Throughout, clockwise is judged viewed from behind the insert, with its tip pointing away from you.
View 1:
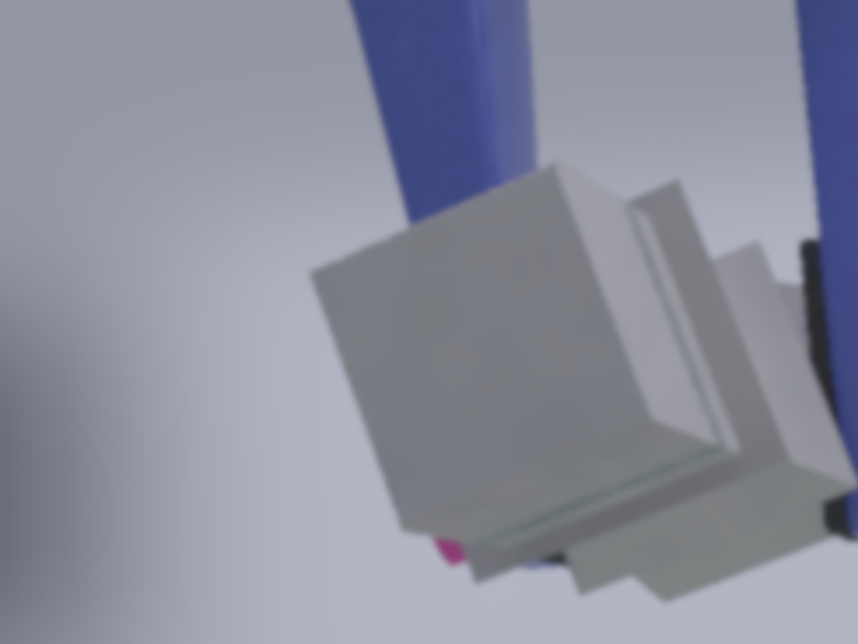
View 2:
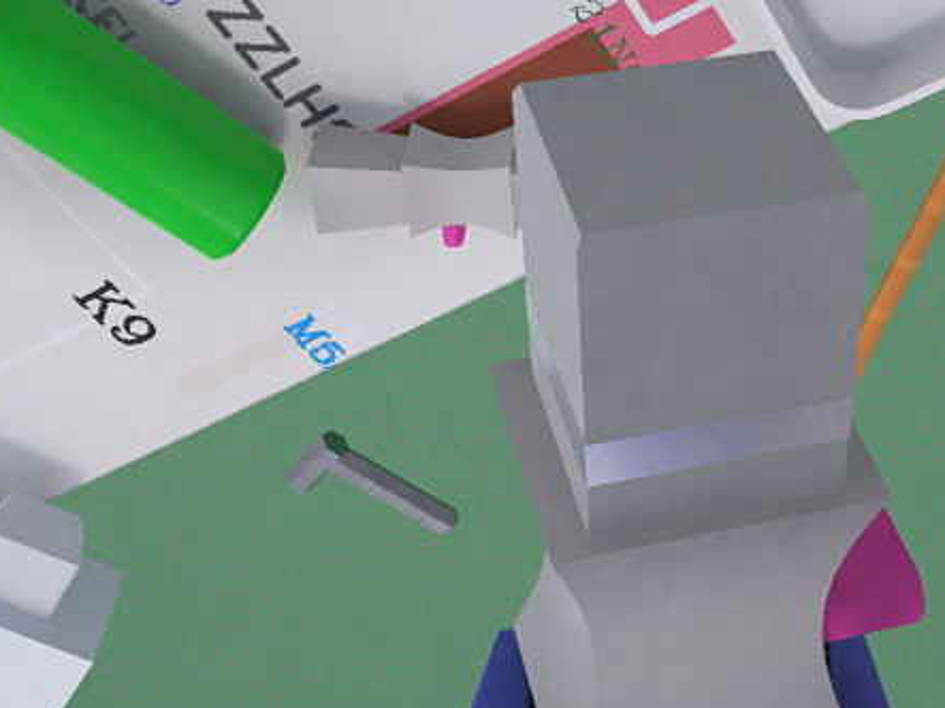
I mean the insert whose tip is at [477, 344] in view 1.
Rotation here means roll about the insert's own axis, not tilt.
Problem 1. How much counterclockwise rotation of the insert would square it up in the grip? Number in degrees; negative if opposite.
+16
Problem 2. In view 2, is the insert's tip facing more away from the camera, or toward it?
Toward
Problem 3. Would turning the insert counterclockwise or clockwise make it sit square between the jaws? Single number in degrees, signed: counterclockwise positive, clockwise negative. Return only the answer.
+16
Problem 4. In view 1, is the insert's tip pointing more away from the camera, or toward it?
Toward
